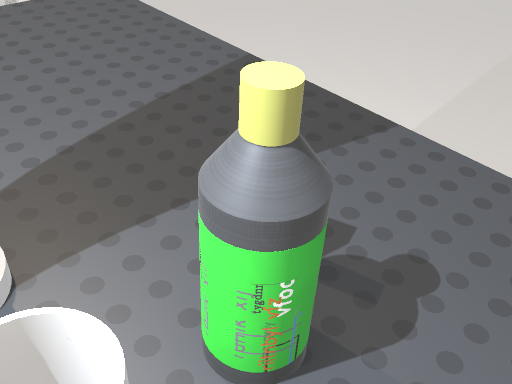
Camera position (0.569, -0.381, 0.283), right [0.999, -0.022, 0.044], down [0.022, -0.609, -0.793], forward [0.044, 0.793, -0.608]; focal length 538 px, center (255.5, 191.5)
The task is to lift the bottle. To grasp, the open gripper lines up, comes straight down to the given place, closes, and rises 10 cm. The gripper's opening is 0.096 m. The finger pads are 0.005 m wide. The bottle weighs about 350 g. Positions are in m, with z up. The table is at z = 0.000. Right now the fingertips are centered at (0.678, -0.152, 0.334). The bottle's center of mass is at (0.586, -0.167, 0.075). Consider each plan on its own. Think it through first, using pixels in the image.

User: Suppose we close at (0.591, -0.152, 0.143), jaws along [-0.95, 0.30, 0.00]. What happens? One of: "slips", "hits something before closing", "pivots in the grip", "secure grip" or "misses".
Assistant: Open fingertips: (185, 117) and (372, 153)
Their height above the table: 0.143 m
Way in: clear.
The fingers overlap it by 0.037 m from their tips.
They meet a corner or a slope.
That's too steep for friction to hold.
Answer: slips

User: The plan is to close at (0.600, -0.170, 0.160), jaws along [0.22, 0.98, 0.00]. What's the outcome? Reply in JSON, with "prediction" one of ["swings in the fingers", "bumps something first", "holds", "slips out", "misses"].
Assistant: Open fingertips: (285, 187) and (313, 80)
Their height above the table: 0.160 m
Way in: clear.
The fingers overlap it by 0.023 m from their tips.
They meet a corner or a slope.
That's too steep for friction to hold.
Answer: {"prediction": "slips out"}

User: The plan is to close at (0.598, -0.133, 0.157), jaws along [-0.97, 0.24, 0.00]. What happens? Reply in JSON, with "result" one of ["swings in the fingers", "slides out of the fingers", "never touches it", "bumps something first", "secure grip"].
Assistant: Open fingertips: (200, 80) and (386, 106)
Their height above the table: 0.157 m
Way in: clear.
Between the pads: nothing. They close 0.020 m to the side of it.
Answer: {"result": "never touches it"}

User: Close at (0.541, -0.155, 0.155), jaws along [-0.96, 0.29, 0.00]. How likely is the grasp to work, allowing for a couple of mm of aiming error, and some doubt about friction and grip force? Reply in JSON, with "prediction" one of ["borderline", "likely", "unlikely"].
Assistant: Open fingertips: (83, 97) and (272, 132)
Their height above the table: 0.155 m
Way in: a finger hits the bottle at (298, 78).
Answer: {"prediction": "unlikely"}
